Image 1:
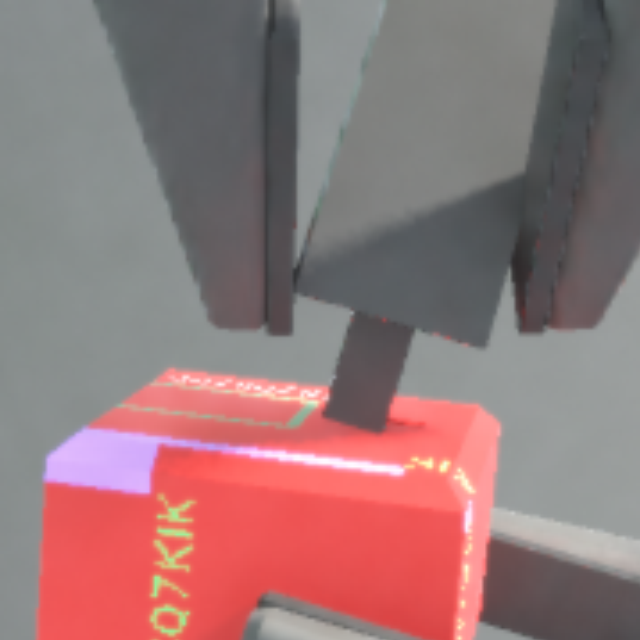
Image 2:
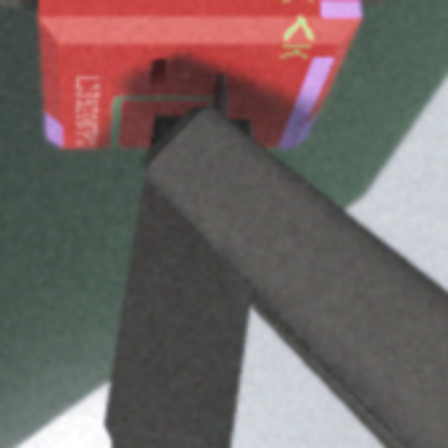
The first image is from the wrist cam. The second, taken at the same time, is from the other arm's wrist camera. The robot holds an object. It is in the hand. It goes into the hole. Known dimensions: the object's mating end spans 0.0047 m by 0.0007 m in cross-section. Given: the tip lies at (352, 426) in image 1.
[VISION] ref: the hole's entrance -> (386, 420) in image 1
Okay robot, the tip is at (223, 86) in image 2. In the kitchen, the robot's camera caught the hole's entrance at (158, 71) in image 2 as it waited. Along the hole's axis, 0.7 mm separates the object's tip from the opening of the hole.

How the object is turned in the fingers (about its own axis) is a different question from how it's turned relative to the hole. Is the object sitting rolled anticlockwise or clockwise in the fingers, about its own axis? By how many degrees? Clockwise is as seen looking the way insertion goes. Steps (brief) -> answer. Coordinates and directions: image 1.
Across its tip, its midline runs from (321, 417) to (382, 435)
Square in the fingers, that would run from (321, 416) to (382, 435)
So it's rolled about 2° anticlockwise
Final answer: 2° anticlockwise
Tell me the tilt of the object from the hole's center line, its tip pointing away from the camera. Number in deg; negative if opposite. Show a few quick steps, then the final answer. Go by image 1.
If it were straight, the object would be seen about 77° from end-on
It's seen about 87° from end-on
Its tail end leans 87 - 77 = 10° further from the camera, so its tip points nearer to the camera
Final answer: -10
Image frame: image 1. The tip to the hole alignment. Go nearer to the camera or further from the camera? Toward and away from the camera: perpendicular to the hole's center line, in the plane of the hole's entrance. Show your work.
Image 1: tip at (352, 426), hole at (386, 420)
Image 2: tip at (223, 86), hole at (158, 71)
Let g be the gap along the axis, d the offset away from image 1's camera, and s the offset to the right in image 1
s ≈ -2.6 mm
In image 1 it looks -0.6 mm out along the axis: 0.98 g + 0.22 d = -0.6
In image 2 it looks 6.0 mm across the axis (right is positive): -1.0 d - 0.06 s = 6.0
Solving: g = 0.7 mm, d = -5.8 mm
Final answer: Further
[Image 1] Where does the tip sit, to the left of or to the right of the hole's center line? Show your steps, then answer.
Tip at (352, 426), hole at (386, 420)
Gap along the axis ≈ 0.7 mm
Pushed straight in, it lands at (351, 435)
Its miss has a component of 34.0 px to the left
Scale that way ≈ 13.3 px/mm
Offset = 34.0 / 13.3 = 2.6 mm
Final answer: Left
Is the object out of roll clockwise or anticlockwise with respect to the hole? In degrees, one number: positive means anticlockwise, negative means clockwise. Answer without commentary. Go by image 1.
12
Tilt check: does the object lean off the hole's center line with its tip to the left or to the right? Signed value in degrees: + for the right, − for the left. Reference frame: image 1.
-12
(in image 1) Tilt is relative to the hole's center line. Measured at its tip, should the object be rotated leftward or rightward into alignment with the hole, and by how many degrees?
Rightward, 12°
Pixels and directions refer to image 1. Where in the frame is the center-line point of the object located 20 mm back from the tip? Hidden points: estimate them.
(430, 165)
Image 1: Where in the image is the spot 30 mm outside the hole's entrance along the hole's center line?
(422, 25)
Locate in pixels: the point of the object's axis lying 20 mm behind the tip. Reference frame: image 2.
(193, 281)
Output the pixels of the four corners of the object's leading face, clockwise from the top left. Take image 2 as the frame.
(216, 71), (224, 71), (230, 100), (222, 100)
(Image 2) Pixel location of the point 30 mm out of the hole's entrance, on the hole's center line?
(169, 409)
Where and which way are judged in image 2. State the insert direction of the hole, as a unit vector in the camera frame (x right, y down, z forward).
[0.00, -0.89, 0.46]
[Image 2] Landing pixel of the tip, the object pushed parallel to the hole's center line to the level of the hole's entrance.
(223, 79)
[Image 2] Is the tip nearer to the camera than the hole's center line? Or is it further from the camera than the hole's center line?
Further
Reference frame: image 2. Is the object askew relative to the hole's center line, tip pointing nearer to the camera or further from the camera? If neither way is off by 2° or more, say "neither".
Further
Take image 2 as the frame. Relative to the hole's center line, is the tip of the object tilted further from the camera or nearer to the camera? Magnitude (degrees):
12° further
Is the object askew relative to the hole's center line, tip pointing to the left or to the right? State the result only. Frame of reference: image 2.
Right
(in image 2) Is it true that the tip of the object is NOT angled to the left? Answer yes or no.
yes
